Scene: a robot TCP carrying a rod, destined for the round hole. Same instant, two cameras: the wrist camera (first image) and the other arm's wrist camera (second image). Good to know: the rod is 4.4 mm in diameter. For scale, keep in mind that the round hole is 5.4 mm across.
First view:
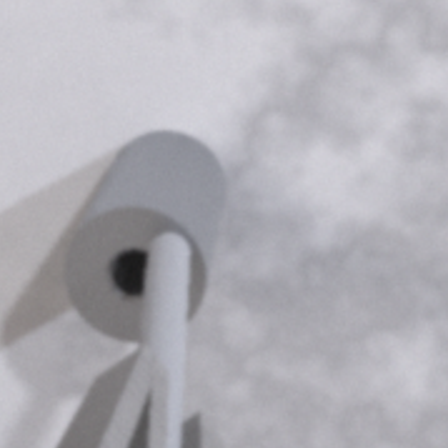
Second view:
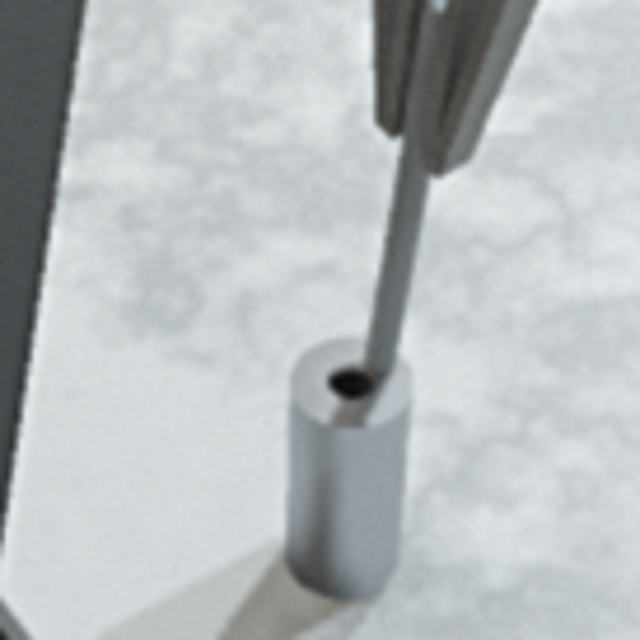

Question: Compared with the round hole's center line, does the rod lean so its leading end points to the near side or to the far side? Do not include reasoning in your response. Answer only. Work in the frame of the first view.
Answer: near side
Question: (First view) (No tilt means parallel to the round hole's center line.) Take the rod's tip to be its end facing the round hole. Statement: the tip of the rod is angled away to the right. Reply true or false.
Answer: false
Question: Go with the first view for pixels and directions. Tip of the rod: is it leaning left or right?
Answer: Left.
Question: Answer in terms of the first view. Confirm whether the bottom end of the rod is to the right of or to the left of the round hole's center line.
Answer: right
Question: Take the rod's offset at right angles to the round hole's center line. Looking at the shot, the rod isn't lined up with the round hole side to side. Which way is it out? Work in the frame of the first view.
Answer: Right
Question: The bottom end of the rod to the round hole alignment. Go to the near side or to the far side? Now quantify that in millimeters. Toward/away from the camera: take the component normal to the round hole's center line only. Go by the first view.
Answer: far side, 4.2 mm
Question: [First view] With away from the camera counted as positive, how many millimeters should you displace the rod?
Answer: 4.2 mm
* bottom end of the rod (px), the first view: [169, 250]
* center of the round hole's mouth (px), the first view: [134, 275]
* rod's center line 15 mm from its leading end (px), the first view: [164, 314]
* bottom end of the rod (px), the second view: [380, 359]
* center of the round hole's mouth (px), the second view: [351, 381]
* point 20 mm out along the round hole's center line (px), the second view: [358, 249]
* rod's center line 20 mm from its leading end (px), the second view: [403, 232]
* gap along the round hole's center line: 0.3 mm
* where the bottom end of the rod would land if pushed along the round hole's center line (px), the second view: [379, 361]
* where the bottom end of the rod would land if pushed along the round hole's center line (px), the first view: [169, 249]
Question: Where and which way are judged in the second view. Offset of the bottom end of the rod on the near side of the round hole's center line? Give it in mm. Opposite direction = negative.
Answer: -3.6
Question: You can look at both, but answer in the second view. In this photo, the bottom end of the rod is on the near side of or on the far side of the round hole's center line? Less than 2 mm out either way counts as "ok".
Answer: far side
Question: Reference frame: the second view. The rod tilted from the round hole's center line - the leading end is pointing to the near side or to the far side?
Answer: far side
